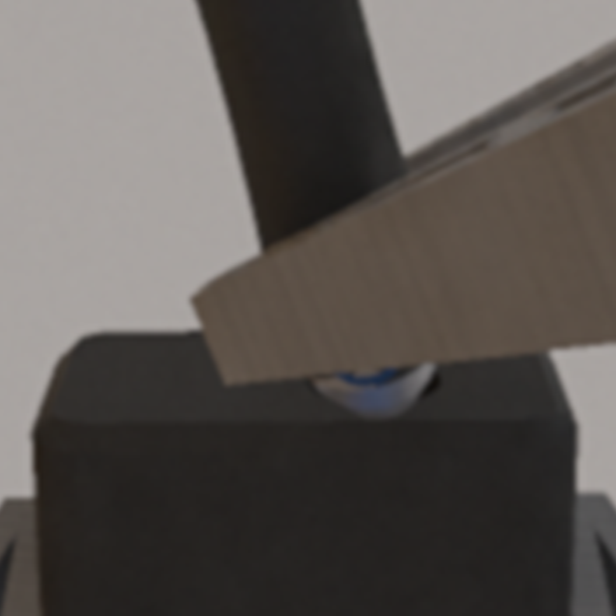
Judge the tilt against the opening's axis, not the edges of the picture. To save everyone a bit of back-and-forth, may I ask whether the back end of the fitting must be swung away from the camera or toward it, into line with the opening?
Away
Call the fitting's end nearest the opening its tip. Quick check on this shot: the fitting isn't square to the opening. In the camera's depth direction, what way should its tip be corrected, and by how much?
Toward the camera, 31°
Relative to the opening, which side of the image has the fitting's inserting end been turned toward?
Right
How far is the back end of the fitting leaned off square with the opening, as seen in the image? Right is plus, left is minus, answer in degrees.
-10°
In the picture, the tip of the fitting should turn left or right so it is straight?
left
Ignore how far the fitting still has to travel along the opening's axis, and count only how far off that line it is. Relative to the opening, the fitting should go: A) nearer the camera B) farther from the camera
B
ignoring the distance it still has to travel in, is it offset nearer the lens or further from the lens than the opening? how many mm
nearer the lens, 13.5 mm
